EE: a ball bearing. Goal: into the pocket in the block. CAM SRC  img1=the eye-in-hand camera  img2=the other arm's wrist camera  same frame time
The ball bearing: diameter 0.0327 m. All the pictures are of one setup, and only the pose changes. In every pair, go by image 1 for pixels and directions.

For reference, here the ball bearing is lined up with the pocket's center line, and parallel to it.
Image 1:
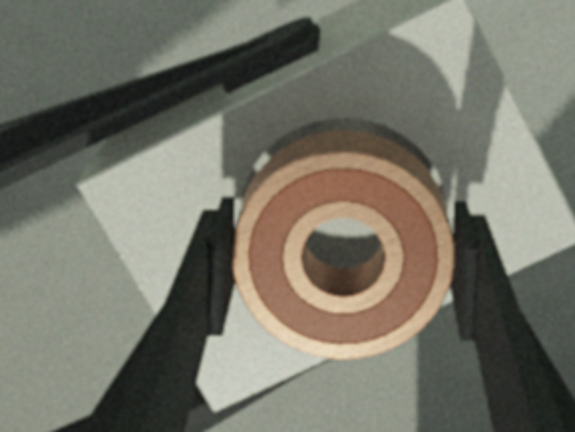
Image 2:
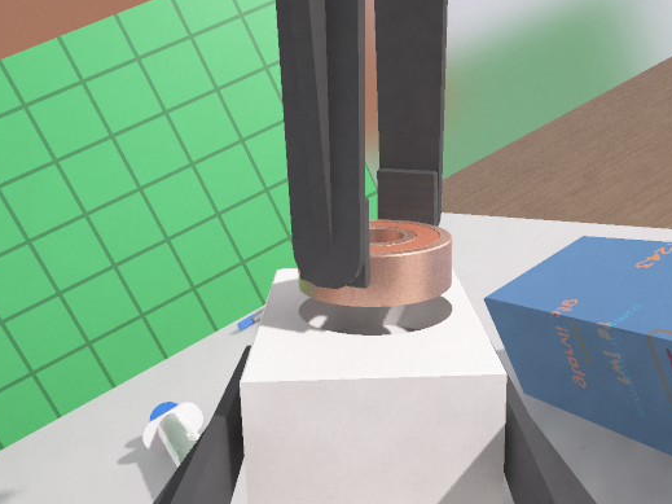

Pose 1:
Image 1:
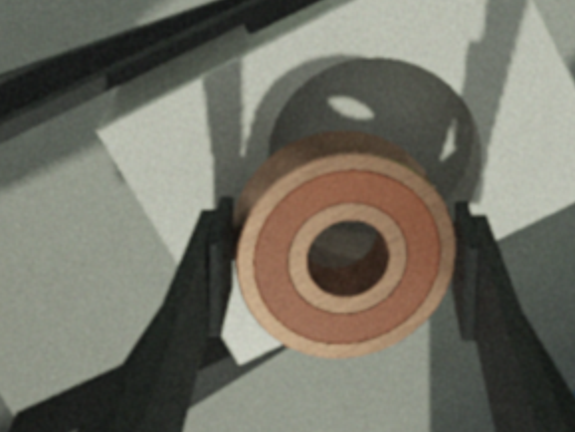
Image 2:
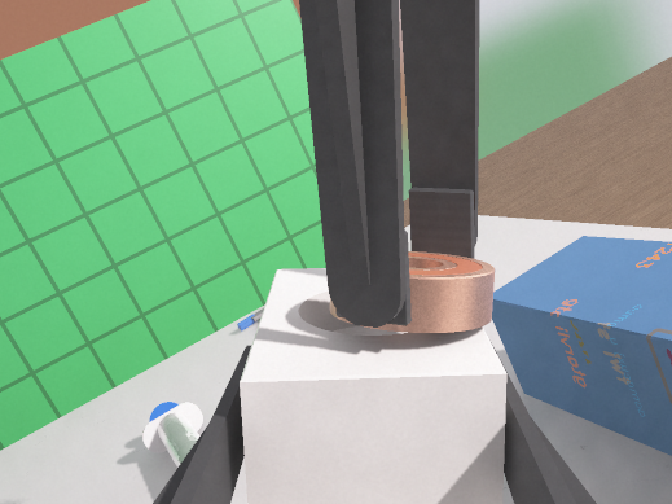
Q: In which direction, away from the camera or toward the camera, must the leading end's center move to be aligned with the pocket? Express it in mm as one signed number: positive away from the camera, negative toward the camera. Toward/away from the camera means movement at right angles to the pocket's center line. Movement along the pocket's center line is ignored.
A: -9.9
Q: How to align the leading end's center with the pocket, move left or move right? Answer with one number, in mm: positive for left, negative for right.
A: -6.9
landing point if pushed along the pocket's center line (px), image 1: [337, 225]

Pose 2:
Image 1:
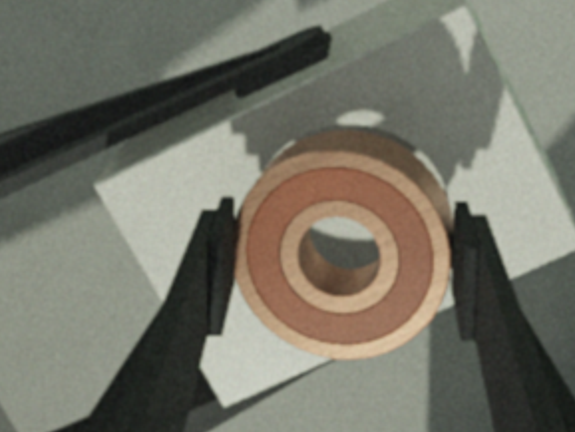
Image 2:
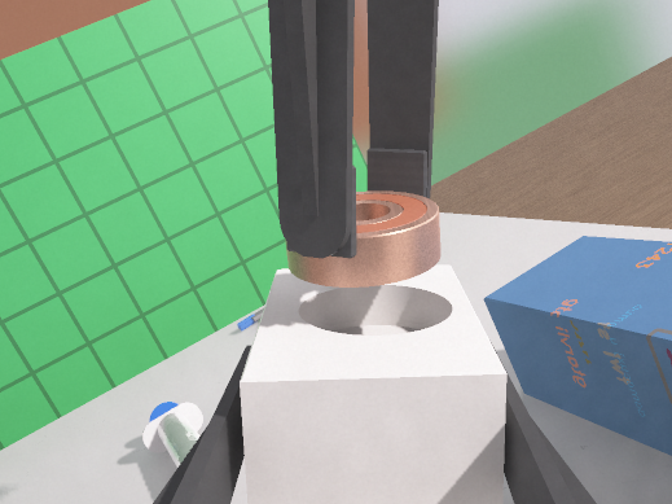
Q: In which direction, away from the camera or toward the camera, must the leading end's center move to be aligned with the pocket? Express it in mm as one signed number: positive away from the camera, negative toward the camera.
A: +2.5
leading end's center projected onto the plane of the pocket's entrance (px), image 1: [351, 206]

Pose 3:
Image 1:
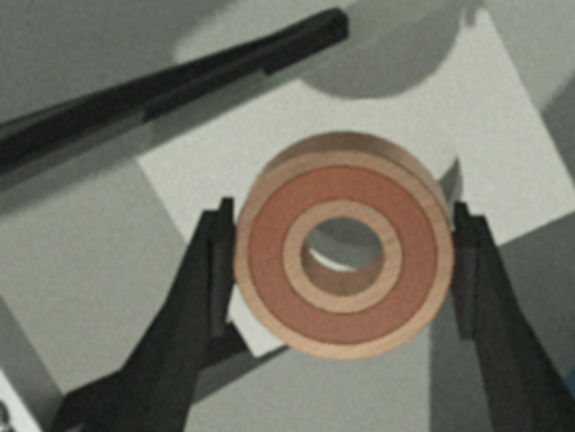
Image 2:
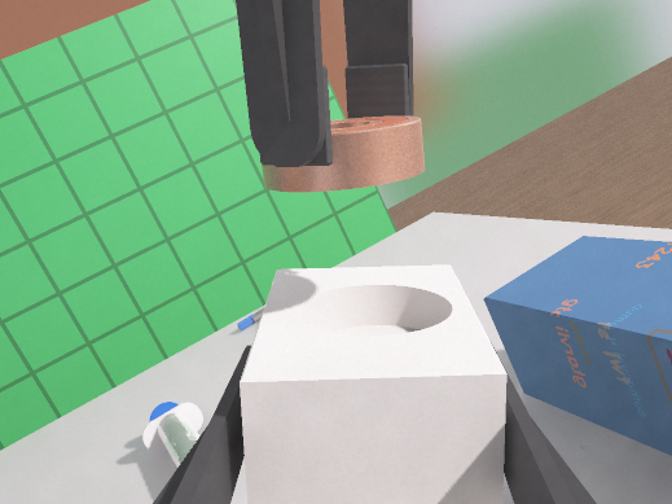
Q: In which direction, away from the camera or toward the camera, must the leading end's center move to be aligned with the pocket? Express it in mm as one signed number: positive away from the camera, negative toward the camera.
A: +4.3
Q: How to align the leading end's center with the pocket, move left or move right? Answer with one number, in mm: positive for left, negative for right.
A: -4.5
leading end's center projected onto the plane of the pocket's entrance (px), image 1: [346, 164]

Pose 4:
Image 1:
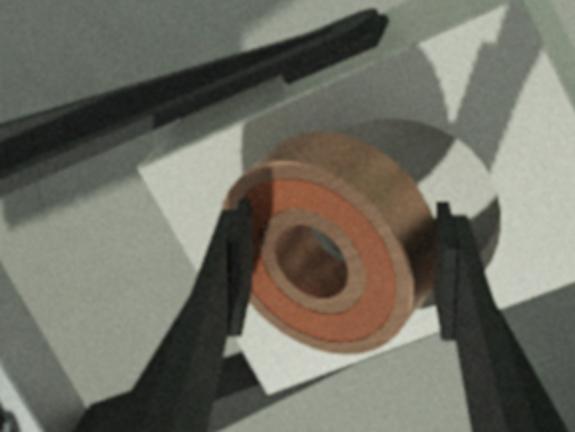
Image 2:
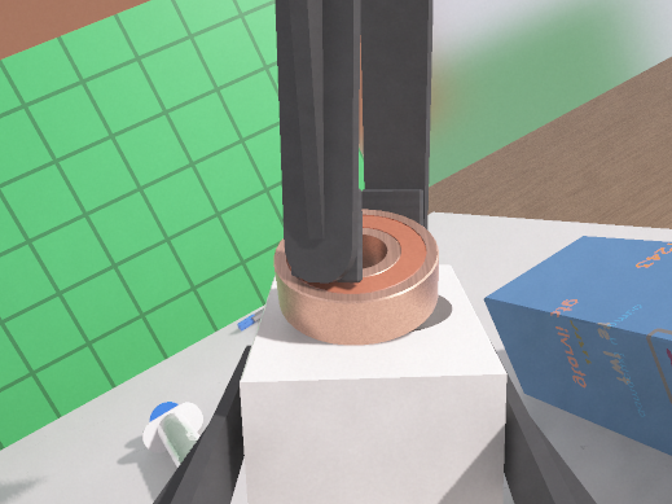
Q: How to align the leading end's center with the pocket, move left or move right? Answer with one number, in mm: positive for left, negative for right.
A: -7.1
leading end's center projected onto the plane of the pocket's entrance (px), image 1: [349, 212]
